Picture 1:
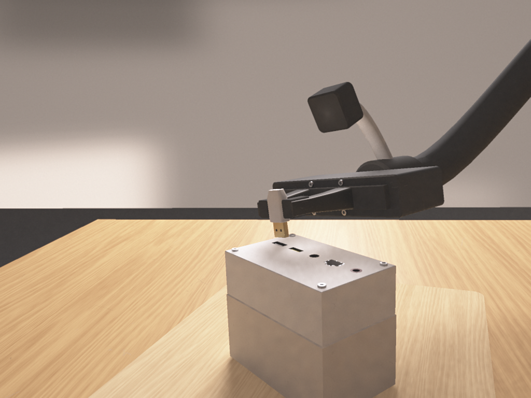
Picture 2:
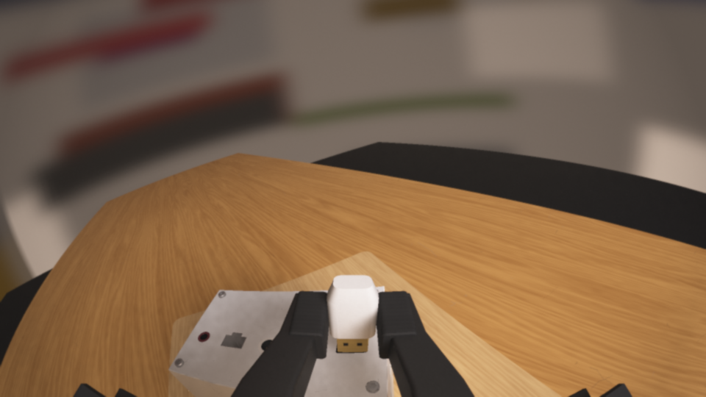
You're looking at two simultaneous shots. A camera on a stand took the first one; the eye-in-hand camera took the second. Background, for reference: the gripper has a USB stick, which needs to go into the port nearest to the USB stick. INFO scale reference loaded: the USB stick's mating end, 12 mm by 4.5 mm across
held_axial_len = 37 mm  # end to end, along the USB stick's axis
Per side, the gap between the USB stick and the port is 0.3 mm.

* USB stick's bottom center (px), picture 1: [281, 237]
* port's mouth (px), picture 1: [279, 243]
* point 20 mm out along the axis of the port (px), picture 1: [278, 218]
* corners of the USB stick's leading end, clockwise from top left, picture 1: [274, 237], [278, 236], [289, 236], [284, 238]
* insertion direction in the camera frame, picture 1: [0.04, 0.98, 0.19]
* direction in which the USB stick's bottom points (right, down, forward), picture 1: [0.12, 0.99, 0.07]
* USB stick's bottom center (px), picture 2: [352, 347]
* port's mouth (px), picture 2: [351, 347]
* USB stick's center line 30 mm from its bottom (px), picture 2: [352, 296]
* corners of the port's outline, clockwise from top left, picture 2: [337, 343], [366, 342], [366, 351], [336, 352]
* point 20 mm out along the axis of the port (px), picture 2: [343, 317]
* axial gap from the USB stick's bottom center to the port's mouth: 4.4 mm
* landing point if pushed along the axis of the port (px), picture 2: [354, 353]
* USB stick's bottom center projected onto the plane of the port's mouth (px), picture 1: [282, 242]

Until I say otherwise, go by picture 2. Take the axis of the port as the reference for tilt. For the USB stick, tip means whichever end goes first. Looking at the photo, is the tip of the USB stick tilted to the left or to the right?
To the left.

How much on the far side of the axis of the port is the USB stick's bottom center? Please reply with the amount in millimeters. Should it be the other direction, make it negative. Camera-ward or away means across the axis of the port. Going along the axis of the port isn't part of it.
-3.6

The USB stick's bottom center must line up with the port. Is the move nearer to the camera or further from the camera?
further
